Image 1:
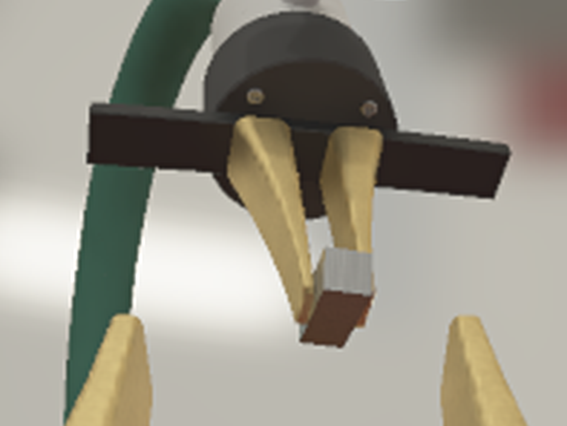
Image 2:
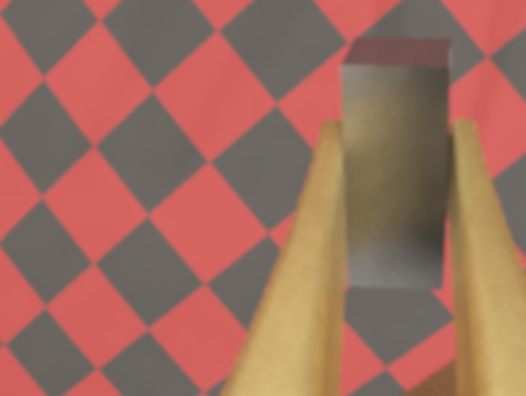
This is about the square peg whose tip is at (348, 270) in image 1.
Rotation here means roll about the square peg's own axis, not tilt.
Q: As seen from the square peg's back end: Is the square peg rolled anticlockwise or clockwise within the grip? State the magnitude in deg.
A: 5 degrees anticlockwise
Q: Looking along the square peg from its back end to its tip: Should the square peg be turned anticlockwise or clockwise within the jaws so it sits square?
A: clockwise
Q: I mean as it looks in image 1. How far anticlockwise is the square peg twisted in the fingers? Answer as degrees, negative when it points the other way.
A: -5
